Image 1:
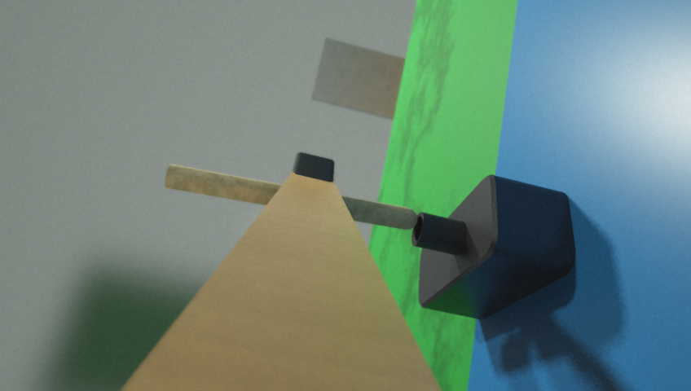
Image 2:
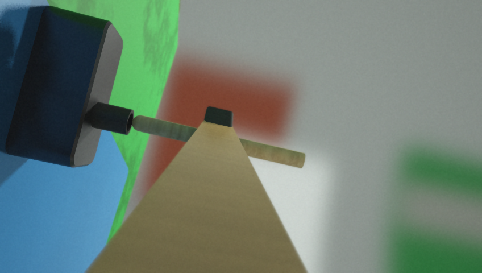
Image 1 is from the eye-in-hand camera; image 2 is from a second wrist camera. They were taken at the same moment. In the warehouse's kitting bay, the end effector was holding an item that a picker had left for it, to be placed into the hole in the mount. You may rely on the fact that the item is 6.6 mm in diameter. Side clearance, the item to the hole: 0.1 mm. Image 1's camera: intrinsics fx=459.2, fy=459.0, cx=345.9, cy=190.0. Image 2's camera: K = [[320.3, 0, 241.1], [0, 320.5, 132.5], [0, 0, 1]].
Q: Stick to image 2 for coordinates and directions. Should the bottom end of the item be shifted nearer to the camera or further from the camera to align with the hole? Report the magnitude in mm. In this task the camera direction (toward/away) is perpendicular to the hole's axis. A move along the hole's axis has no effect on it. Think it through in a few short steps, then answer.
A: Image 2: tip at (132, 121), hole at (130, 122)
Image 1: tip at (416, 220), hole at (417, 229)
Let g be the gap along the axis, d the offset away from image 2's camera, and s the offset downward in image 2
s ≈ -0.6 mm
In image 2 it looks 0.8 mm out along the axis: 0.98 g + 0.21 d = 0.8
In image 1 it looks -2.4 mm across the axis (down is positive): -0.85 d - 0.52 s = -2.4
Solving: g = 0.1 mm, d = 3.2 mm
Answer: nearer, 3.2 mm
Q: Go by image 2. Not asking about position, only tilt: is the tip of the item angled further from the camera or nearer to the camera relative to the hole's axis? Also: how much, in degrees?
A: further, 3°
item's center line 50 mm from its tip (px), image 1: (246, 190)
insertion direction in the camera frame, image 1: [0.97, 0.22, 0.12]
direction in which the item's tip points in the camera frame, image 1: [0.97, 0.18, 0.15]
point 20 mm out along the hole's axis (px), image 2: (180, 133)
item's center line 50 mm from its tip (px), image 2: (253, 149)
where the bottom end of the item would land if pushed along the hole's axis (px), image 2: (132, 121)
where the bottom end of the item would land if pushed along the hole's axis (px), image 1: (417, 220)
